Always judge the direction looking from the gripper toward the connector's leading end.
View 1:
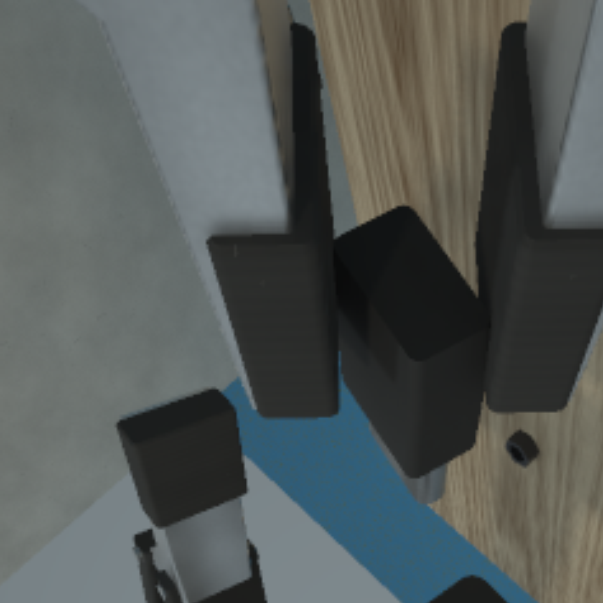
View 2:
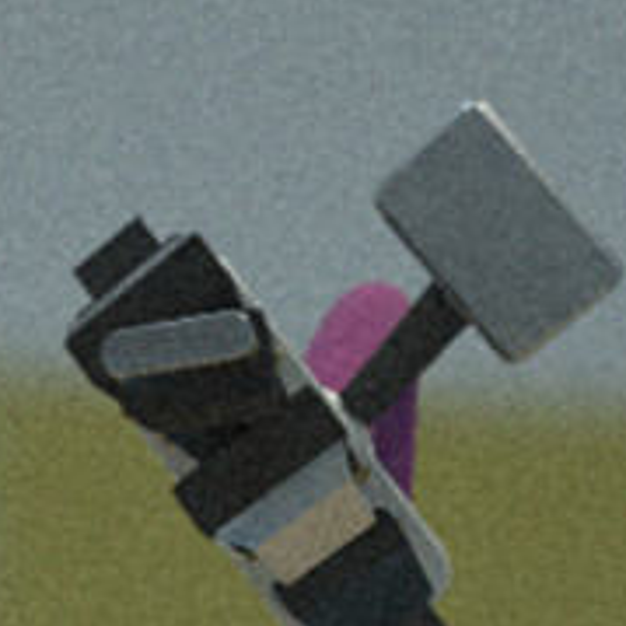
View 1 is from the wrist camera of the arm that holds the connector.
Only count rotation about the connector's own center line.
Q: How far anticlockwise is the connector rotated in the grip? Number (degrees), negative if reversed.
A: +29
